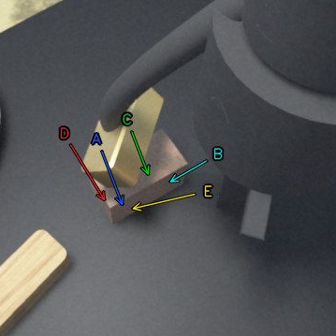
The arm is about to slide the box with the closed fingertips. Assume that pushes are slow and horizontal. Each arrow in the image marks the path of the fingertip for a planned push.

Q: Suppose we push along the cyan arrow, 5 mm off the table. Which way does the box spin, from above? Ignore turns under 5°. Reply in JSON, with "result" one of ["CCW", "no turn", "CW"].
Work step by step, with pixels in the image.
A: The push goes from (206, 160) to (170, 181).
In the image, it goes mostly left.
The center of mass is at (137, 176). Projected to the push's height, it's at (137, 183).
The push's line passes below the center of mass.
Pushing left, below the center of mass, turns it clockwise.
Answer: {"result": "CW"}
